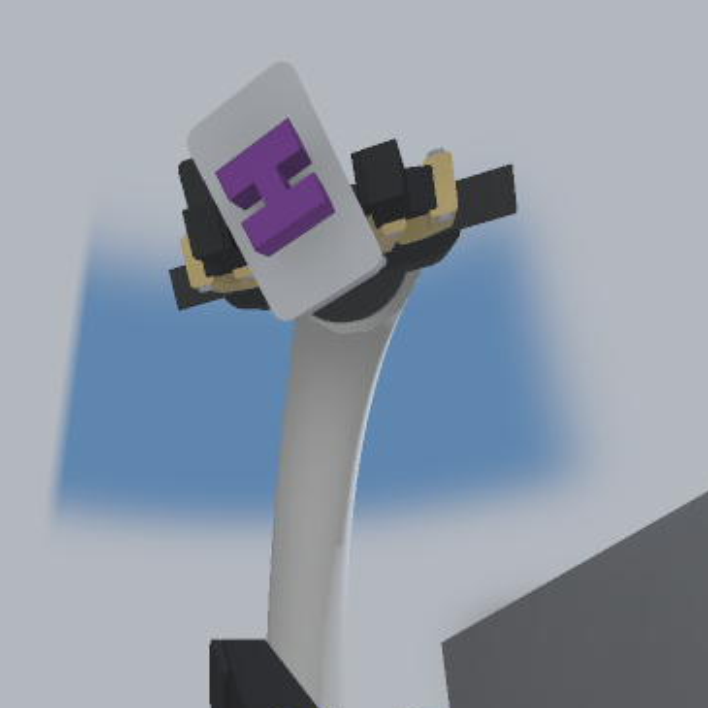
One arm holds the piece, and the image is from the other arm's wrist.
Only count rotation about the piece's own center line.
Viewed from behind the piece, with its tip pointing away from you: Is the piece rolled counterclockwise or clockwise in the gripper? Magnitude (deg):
16° clockwise
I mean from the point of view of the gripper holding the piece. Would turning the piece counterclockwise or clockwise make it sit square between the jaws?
counterclockwise
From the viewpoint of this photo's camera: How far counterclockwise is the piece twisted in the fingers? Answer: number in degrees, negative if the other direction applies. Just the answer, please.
16
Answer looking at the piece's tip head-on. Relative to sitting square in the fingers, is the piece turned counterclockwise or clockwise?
counterclockwise
